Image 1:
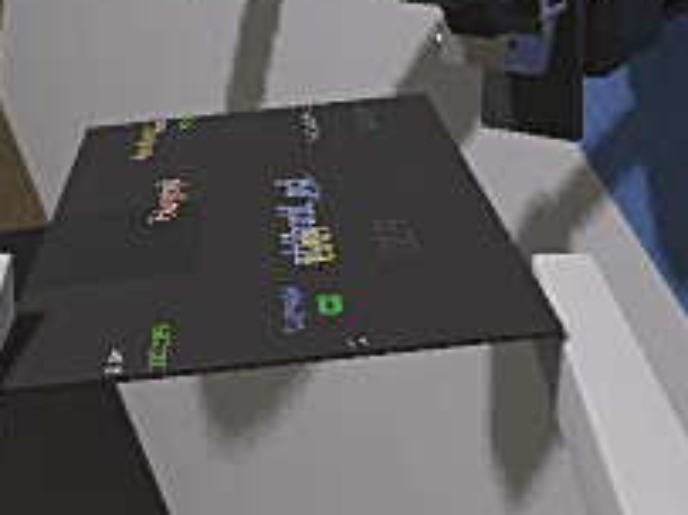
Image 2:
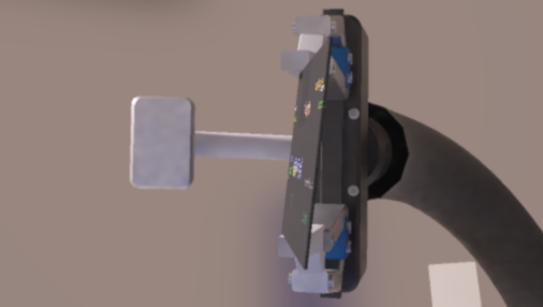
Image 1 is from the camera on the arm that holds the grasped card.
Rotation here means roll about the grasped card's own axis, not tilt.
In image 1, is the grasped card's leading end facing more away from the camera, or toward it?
away
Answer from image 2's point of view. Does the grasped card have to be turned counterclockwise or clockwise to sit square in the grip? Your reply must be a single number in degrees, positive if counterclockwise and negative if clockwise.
+5.7
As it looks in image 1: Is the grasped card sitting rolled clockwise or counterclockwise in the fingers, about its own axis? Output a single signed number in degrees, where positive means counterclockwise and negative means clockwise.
+5.7
